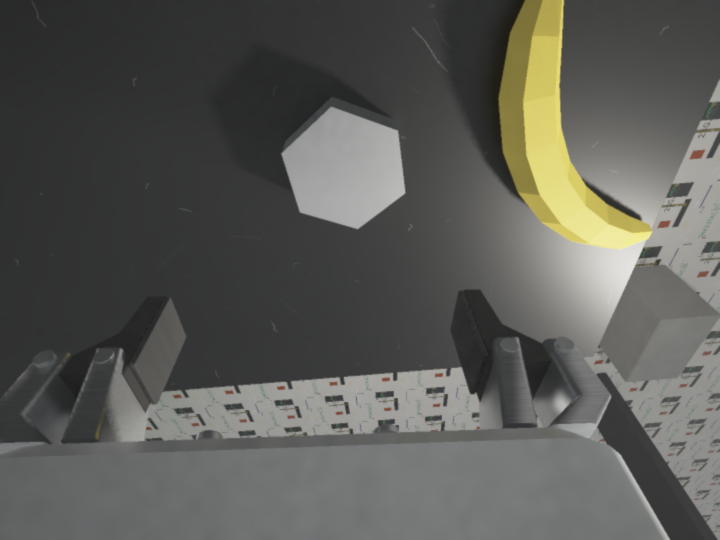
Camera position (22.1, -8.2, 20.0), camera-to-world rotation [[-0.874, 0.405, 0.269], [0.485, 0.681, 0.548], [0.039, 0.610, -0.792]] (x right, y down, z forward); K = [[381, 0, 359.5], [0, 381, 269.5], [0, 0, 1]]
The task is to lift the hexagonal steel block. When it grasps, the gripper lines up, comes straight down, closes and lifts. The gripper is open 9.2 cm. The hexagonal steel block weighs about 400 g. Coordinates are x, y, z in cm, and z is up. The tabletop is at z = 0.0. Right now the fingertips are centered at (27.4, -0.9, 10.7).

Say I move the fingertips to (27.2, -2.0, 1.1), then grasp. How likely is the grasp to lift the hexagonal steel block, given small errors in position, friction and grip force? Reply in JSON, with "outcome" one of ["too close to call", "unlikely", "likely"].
{"outcome": "too close to call"}

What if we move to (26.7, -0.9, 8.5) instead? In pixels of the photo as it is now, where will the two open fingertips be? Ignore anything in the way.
(212, 268) and (457, 263)

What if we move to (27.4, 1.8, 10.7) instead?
(231, 360) and (478, 353)

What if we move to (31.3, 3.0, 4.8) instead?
(214, 310) and (384, 306)

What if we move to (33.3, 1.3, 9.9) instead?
(119, 387) and (337, 380)

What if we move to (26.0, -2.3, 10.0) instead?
(183, 256) and (470, 251)

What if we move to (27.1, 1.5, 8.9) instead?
(243, 318) and (468, 313)

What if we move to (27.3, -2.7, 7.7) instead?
(170, 228) and (419, 224)

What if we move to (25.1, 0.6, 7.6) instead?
(272, 263) and (499, 259)
